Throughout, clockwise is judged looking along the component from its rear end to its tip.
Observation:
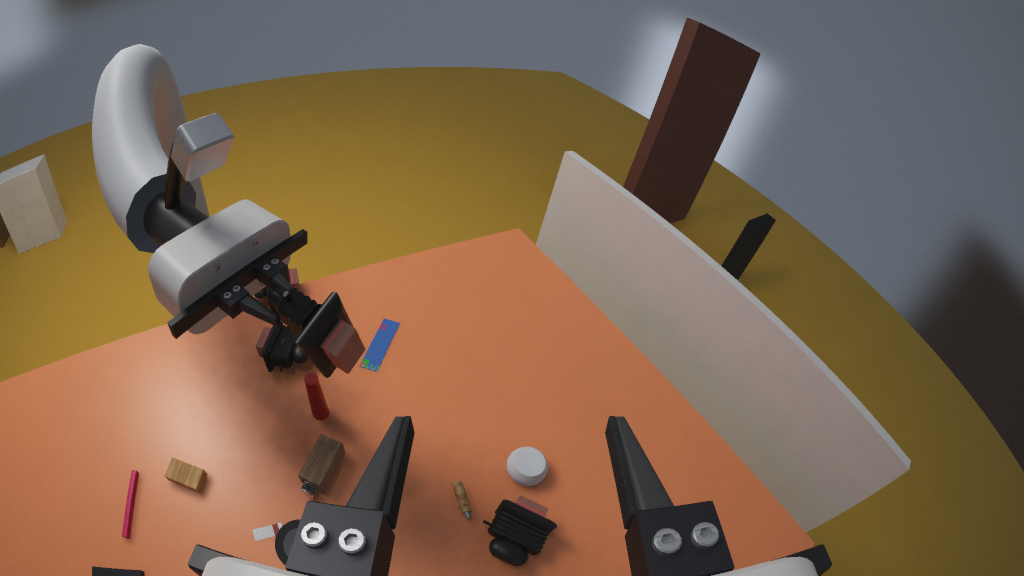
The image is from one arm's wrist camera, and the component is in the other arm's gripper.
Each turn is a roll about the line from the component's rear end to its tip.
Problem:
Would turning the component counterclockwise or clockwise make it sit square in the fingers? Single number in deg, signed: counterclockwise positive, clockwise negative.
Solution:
21
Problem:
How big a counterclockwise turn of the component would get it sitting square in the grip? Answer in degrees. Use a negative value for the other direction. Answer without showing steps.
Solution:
21
